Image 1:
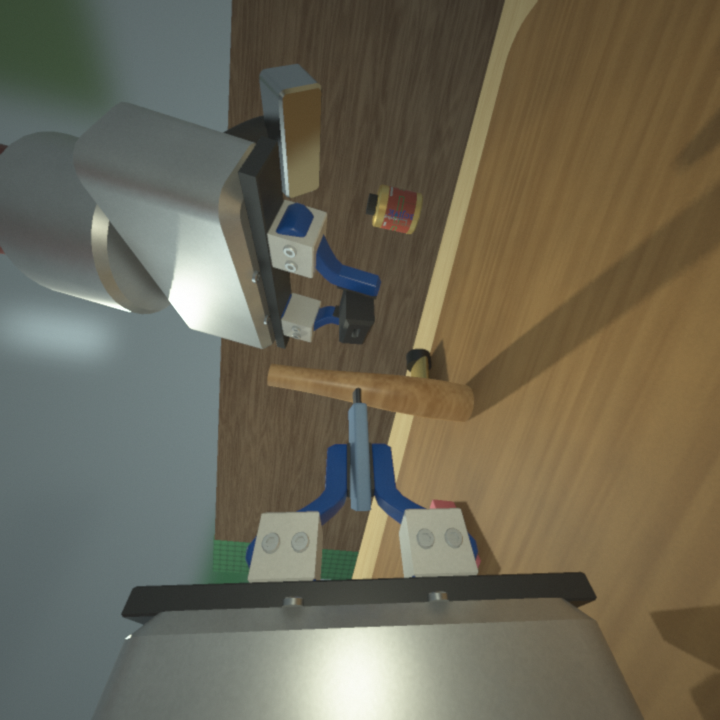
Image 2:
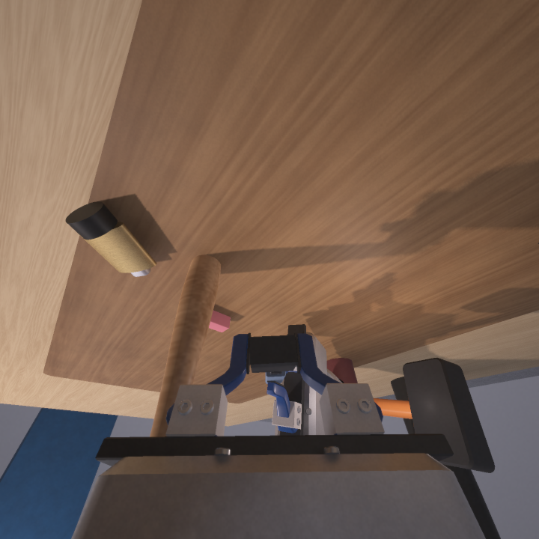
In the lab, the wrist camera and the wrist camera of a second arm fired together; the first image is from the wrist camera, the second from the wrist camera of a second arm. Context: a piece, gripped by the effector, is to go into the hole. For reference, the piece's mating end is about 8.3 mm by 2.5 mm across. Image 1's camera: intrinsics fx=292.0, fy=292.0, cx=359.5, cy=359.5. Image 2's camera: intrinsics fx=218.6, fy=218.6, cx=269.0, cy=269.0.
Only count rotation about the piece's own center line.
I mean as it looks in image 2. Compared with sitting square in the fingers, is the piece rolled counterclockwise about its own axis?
yes
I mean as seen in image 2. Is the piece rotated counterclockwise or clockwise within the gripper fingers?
counterclockwise
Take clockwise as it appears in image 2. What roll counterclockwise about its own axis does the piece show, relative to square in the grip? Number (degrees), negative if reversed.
+10
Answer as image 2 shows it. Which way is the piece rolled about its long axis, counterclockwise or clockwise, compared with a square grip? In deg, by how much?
counterclockwise, 10°
